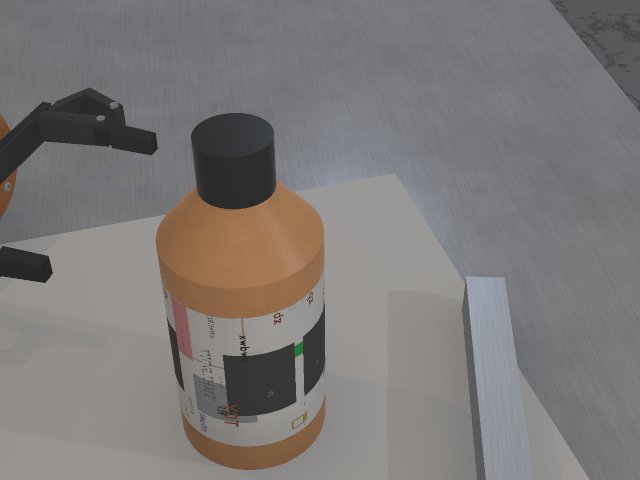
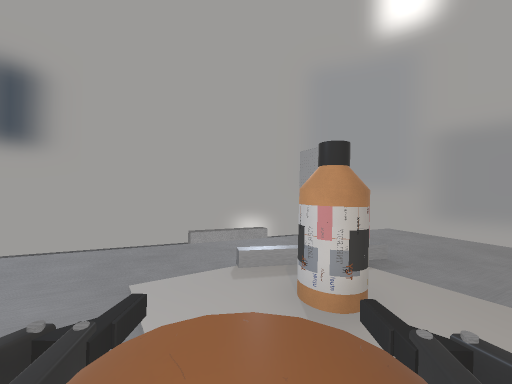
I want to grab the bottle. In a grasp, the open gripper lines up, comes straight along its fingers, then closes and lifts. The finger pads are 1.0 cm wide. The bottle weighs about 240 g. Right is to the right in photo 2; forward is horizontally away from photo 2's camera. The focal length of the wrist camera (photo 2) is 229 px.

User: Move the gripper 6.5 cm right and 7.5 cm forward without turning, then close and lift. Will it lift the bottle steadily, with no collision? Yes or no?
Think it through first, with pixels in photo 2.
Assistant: Open fingertips: (273, 260) and (398, 263)
Their height above the table: 4.0 cm
Way in: clear.
The fingers overlap it by 0.2 cm from their tips.
They only catch its edge, so the first finger pushes it aside.
Answer: No
